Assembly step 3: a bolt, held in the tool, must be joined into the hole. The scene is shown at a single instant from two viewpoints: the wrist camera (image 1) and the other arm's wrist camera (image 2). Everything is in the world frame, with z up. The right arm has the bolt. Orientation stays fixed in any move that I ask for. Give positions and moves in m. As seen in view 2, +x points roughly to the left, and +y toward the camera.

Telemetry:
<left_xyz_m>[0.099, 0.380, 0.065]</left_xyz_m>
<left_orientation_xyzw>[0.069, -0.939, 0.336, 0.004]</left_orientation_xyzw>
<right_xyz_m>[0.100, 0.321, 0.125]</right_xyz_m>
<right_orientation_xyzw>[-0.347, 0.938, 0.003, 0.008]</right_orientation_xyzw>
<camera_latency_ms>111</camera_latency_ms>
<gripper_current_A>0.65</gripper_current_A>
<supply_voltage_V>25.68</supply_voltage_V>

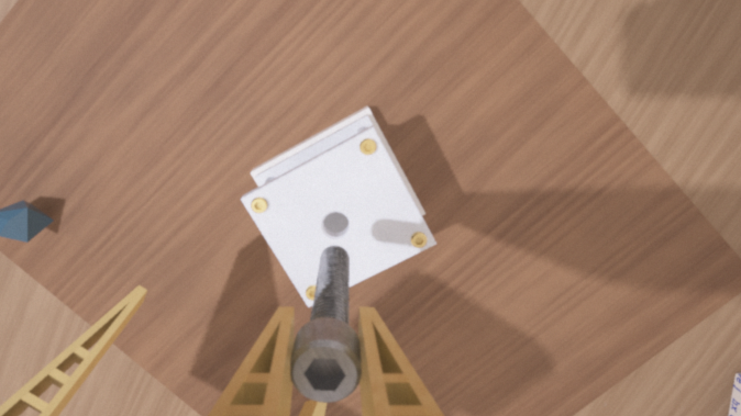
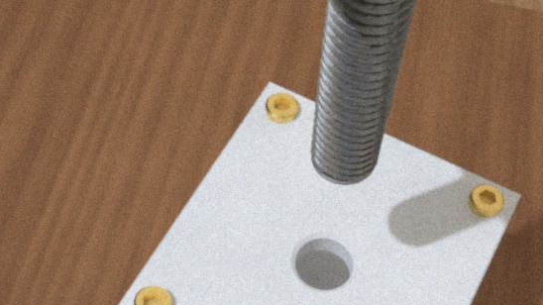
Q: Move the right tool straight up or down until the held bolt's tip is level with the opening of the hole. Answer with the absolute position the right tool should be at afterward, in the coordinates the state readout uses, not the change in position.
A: [0.100, 0.321, 0.093]
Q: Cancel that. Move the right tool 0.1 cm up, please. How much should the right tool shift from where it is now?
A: [0.000, 0.000, 0.001]
